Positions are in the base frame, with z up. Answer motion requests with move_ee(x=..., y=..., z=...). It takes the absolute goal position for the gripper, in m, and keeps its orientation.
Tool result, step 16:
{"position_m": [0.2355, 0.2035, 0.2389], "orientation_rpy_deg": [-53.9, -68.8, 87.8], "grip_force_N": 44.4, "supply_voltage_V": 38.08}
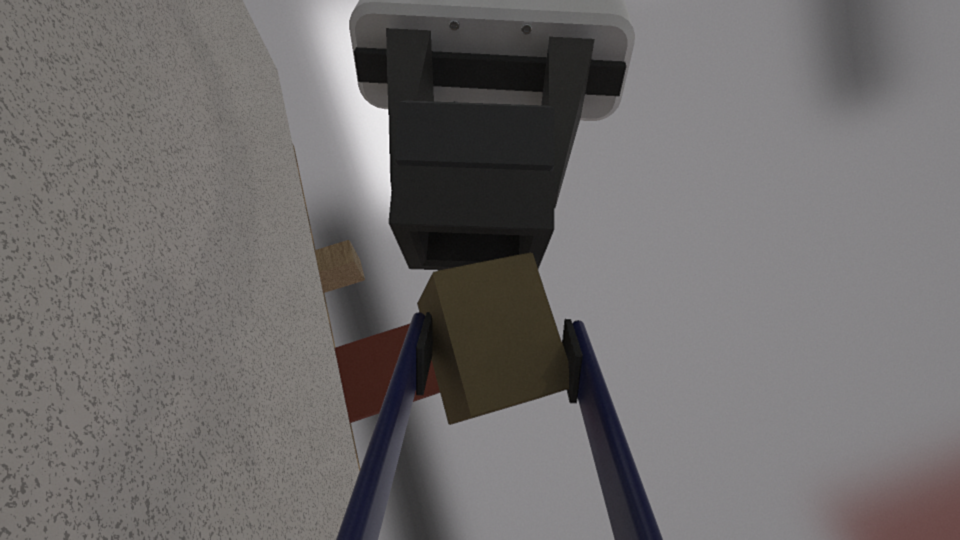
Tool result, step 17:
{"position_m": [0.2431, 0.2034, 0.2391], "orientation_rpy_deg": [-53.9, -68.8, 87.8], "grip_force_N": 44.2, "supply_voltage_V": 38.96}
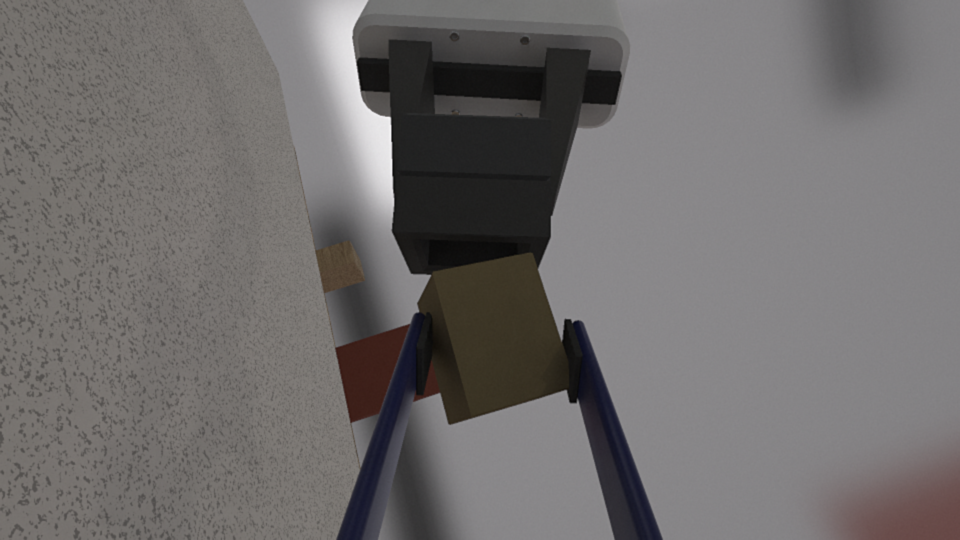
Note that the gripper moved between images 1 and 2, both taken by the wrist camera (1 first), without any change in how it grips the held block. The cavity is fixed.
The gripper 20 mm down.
move_ee(x=0.2431, y=0.2034, z=0.2191)
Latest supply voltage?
38.96 V
